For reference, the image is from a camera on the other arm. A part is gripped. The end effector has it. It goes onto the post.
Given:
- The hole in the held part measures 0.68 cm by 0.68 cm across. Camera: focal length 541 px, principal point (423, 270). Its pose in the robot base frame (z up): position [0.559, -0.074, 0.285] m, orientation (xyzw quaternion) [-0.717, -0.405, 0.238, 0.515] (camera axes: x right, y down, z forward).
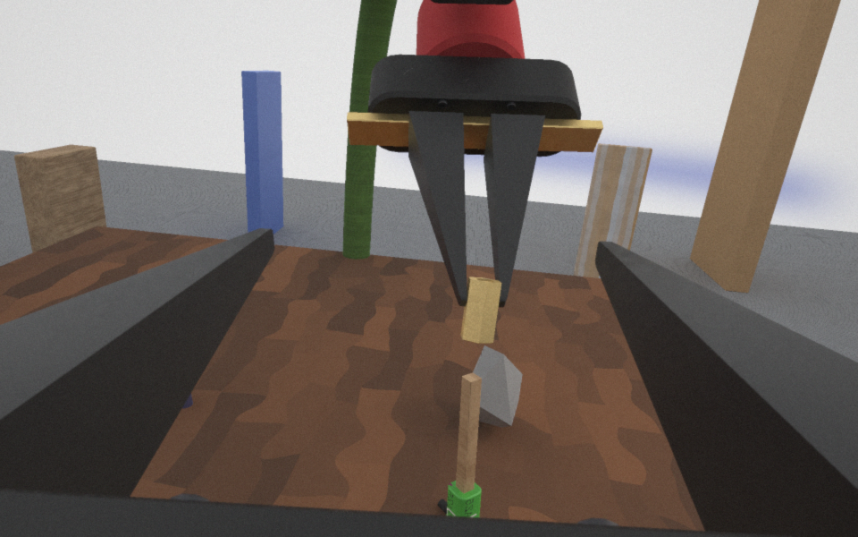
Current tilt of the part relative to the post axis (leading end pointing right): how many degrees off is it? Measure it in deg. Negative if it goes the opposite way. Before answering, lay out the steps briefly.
Leading end at (476, 339)
20 mm back along its center line: (483, 293)
If it were straight, that would be at (479, 294)
The difference has a component of 3.4 px right
At about 2.43 px/mm, that's 3.4 / 2.43 = 1.4 mm
Its rear end leans asin(1.4 / 20) = 4° that way, so its leading end points left
Answer: -4
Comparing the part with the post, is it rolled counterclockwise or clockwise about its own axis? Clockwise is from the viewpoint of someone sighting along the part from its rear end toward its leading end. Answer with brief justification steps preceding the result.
Across its leading end, its midline runs from (461, 337) to (491, 341)
Matched to the post, that would run from (464, 340) to (487, 339)
So it's rolled about 34° clockwise
Answer: clockwise
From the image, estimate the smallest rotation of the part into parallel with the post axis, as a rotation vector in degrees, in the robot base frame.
[10, 6, 1]
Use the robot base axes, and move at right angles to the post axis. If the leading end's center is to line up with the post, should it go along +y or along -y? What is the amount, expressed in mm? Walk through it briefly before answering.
Move right ≈ -1.0 mm, along [0.66, 0.75, 0.05]
Move farther from the camera ≈ 1.6 mm, along [-0.75, 0.66, -0.06]
y: -1.0 × 0.75 + 1.6 × 0.66 = 0.3 mm
Answer: 0.3 mm +y
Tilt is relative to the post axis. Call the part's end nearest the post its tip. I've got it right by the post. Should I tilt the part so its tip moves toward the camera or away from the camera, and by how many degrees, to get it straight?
Tip away from the camera, 11°
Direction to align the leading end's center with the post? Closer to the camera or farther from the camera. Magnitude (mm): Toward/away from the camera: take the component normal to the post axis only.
1.6 mm farther
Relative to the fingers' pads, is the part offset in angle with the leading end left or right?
left
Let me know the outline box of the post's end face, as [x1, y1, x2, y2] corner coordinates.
[461, 372, 482, 382]
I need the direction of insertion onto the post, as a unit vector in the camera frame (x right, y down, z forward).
[-0.03, 0.96, 0.29]
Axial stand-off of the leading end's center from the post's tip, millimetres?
18.6 mm
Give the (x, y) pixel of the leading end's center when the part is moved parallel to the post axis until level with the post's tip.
(473, 379)
